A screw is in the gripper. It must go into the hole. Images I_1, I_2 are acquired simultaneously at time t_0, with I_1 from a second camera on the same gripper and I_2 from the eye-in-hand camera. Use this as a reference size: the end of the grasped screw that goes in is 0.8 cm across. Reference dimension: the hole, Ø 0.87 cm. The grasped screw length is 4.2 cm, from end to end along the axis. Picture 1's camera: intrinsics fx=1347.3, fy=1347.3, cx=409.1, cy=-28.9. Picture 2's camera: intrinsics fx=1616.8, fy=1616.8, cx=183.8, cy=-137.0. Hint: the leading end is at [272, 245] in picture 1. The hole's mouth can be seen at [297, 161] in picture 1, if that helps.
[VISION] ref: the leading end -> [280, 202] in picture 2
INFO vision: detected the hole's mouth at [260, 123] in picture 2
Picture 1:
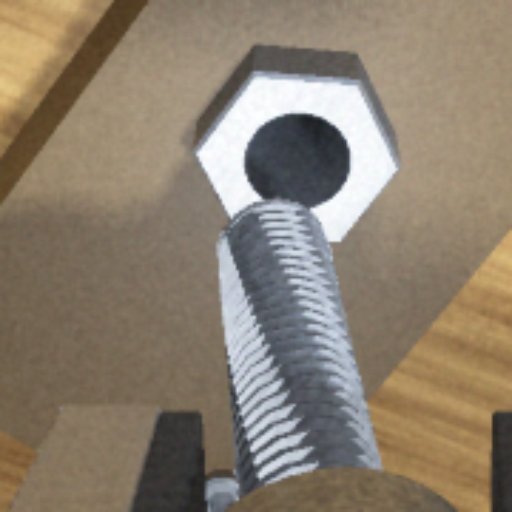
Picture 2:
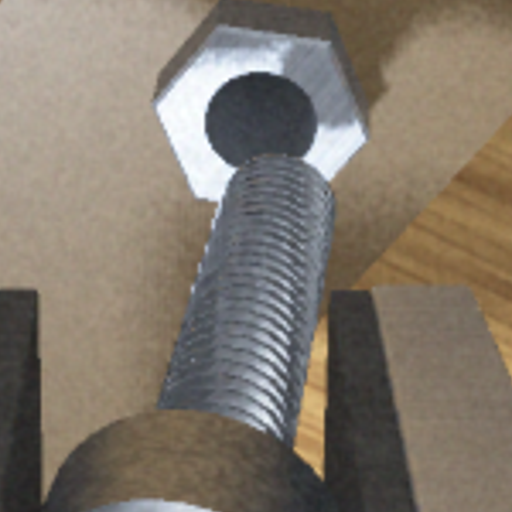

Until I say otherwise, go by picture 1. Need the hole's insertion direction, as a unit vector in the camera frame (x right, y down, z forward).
[-0.08, -0.30, 0.95]
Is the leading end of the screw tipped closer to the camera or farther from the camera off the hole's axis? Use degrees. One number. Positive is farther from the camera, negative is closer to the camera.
0
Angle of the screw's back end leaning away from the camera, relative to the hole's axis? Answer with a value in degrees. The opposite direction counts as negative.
0
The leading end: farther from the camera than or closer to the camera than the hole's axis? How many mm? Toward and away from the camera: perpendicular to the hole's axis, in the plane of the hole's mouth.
0.3 mm farther
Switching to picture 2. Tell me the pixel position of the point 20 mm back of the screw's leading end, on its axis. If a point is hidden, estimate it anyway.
[238, 369]
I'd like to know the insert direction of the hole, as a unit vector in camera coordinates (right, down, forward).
[0.08, -0.28, 0.96]
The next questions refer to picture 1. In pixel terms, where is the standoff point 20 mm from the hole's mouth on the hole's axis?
[298, 292]
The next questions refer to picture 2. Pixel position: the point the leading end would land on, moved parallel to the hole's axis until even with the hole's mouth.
[284, 121]
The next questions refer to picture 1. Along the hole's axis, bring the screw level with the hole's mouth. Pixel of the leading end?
[275, 165]
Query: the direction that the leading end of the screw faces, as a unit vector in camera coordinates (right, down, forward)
[-0.17, -0.30, 0.94]
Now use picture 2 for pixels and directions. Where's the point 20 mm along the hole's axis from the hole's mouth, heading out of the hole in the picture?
[249, 257]
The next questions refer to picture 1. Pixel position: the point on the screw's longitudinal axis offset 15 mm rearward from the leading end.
[291, 364]
